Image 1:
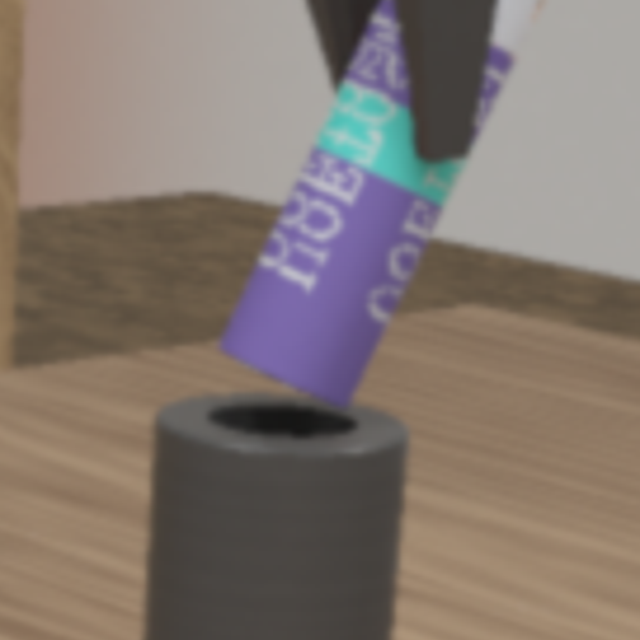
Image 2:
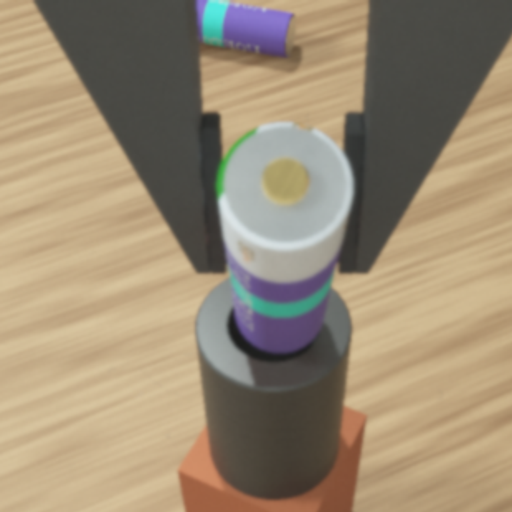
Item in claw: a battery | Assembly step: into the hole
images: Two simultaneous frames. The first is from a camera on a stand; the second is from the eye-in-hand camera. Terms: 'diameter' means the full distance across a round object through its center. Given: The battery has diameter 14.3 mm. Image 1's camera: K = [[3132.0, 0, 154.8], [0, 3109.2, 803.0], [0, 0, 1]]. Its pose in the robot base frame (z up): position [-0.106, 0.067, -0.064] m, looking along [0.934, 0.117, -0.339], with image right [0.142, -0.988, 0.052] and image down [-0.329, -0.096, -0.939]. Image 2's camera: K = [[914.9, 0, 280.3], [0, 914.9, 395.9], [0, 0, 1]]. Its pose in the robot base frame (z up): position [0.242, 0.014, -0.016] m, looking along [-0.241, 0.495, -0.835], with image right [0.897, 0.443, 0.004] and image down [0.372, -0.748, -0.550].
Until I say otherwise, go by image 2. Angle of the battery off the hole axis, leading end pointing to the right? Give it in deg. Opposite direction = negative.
0
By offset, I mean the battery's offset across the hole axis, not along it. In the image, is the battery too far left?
No
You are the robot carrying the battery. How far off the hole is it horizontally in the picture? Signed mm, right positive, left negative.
+1.0 mm
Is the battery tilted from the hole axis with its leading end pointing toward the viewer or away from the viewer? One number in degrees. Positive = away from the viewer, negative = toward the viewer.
24
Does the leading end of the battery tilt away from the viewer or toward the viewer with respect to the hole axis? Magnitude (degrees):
24° away
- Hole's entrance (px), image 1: (282, 420)
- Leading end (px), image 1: (281, 380)
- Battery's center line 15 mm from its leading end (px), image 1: (346, 243)
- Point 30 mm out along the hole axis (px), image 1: (302, 118)
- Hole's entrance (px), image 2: (273, 324)
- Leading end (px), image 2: (280, 309)
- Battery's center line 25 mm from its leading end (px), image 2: (282, 259)
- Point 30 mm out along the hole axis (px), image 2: (272, 187)
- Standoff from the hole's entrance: 3.8 mm
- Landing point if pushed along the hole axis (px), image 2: (279, 324)
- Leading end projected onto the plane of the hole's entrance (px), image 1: (279, 418)
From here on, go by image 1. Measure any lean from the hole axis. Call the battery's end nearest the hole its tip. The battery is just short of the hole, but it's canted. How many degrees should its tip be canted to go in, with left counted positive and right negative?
-22°
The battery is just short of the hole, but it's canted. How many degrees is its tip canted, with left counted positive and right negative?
+22°
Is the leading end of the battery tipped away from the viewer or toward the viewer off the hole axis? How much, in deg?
9° toward
